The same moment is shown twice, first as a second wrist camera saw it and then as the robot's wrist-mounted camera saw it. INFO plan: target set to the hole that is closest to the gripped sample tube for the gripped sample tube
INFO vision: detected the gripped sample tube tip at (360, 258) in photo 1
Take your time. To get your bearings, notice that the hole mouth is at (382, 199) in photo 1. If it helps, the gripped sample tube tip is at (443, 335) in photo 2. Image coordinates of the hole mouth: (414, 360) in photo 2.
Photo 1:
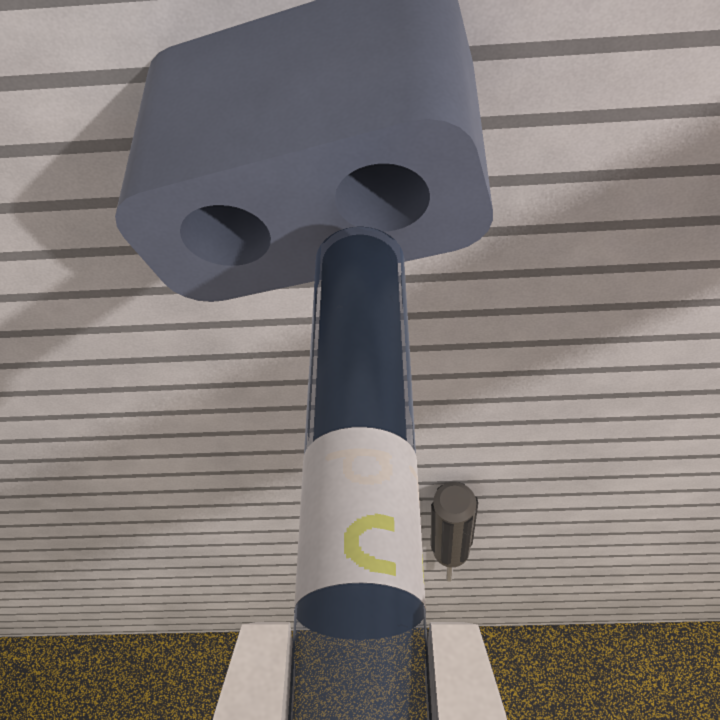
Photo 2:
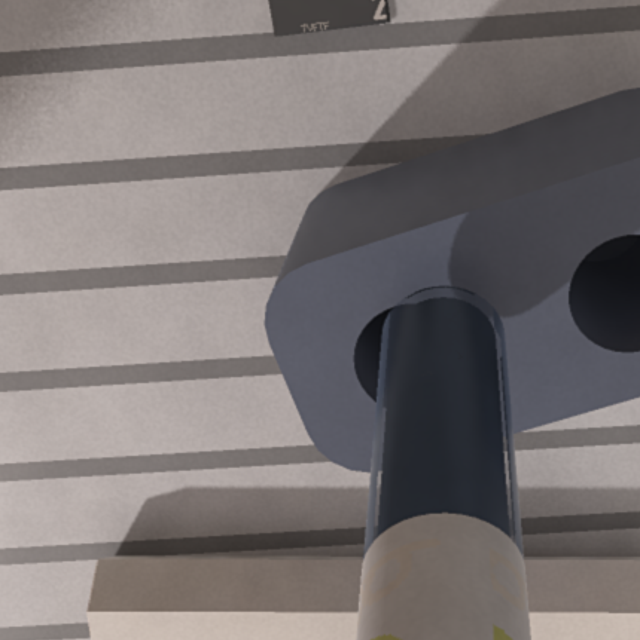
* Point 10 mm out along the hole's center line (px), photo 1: (383, 239)
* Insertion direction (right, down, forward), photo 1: [0.00, -0.84, 0.54]
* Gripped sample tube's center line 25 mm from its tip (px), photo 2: (443, 446)
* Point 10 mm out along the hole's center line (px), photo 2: (412, 389)
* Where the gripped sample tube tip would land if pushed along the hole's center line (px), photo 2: (443, 314)
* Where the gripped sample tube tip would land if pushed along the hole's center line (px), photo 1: (359, 226)
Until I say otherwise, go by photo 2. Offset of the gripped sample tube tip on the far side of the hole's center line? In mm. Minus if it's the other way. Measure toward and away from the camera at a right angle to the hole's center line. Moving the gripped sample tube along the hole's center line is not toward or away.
-7.5
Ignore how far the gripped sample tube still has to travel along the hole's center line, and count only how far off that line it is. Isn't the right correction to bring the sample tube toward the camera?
No
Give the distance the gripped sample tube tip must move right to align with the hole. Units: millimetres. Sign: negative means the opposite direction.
-3.9
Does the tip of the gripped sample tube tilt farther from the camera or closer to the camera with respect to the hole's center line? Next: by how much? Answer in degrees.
10 degrees closer
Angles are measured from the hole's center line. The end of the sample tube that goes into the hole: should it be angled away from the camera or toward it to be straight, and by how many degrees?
Away from the camera, 10°
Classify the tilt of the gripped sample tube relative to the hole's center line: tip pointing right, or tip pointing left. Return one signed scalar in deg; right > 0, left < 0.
-1
